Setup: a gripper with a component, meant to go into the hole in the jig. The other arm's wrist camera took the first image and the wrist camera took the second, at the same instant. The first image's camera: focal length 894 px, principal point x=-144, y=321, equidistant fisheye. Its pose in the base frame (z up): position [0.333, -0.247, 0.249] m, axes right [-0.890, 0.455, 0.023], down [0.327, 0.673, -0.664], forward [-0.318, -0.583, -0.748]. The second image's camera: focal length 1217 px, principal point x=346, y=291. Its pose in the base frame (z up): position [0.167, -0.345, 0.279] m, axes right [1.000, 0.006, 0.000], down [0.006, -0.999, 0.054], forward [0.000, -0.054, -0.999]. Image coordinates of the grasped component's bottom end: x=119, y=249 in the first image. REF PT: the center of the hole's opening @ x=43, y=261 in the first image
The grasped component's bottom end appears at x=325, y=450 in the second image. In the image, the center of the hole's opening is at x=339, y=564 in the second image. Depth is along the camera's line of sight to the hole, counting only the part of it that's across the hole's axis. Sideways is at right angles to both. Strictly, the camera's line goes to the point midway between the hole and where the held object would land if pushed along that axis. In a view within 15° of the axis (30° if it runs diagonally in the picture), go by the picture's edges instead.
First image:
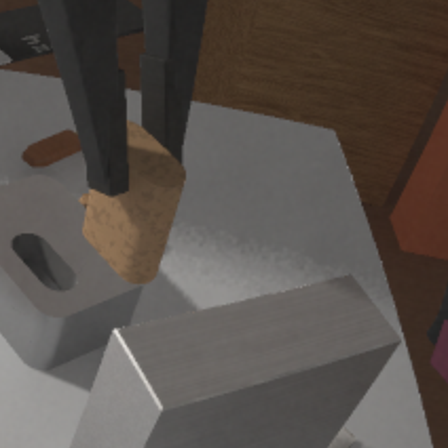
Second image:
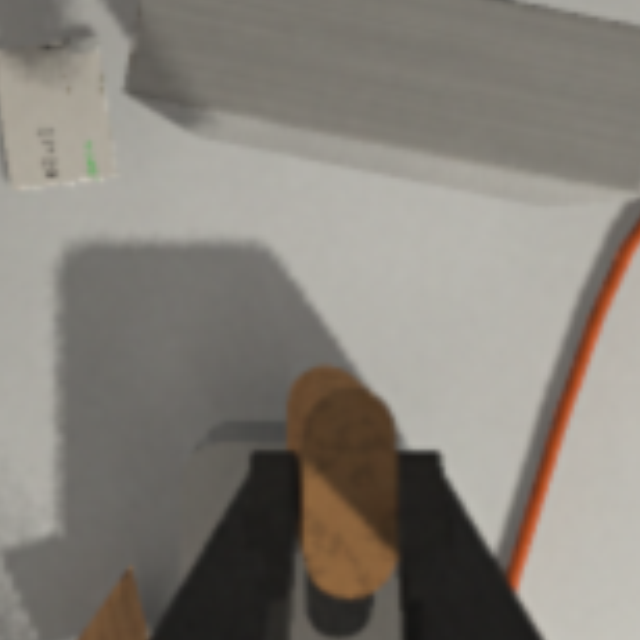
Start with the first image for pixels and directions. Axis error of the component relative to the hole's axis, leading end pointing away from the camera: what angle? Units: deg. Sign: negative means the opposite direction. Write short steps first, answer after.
If it were straight, the component would be seen about 49° from end-on
It's seen about 43° from end-on
Its back end leans 49 - 43 = 6° closer to the camera, so its leading end points farther from the camera
Answer: 6

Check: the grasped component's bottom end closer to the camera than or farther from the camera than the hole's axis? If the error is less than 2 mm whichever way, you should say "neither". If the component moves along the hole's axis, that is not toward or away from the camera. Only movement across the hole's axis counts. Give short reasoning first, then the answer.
The first image: leading end at x=119, y=249, hole at x=43, y=261
The second image: leading end at x=325, y=450, hole at x=339, y=564
Let g be the gap along the axis, d the offset away from the first image's camera, and s the offset to the right in the first image
s ≈ 23.8 mm
In the first image it looks 9.5 mm out along the axis: 0.73 g + 0.68 d - 0.03 s = 9.5
In the second image it looks -2.9 mm across the axis (right is positive): -0.73 d - 0.68 s = -2.9
Solving: g = 30.9 mm, d = -18.2 mm
Answer: Closer

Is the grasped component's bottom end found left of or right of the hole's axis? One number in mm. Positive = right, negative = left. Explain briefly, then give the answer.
Leading end at x=119, y=249, hole at x=43, y=261
Gap along the axis ≈ 31.1 mm
Pushed straight in, it lands at x=98, y=314
Its miss has a component of 67.3 px right
Scale that way ≈ 2.82 px/mm
Offset = 67.3 / 2.82 = 23.9 mm
Answer: 23.9

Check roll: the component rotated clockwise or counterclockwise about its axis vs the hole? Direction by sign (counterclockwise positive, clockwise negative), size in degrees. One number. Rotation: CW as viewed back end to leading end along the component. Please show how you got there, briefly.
Across its leading end, its midline runs from x=91, y=219 to x=149, y=281
Matched to the hole, that would run from x=91, y=219 to x=149, y=281
So it's rolled about 0°
Answer: 0
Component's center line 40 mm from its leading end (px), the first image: x=142, y=157
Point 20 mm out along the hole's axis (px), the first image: x=53, y=220
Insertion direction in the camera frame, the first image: [-0.02, 0.66, 0.75]
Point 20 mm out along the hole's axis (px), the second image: x=338, y=593
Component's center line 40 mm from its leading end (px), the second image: x=349, y=490
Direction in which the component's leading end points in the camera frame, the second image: [-0.10, -0.02, 0.99]
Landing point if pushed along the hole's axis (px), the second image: x=328, y=422

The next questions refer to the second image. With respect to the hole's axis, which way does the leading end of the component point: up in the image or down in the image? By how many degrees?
Down, 2°

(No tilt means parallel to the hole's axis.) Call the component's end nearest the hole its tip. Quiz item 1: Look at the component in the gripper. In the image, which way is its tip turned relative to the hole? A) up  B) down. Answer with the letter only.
B
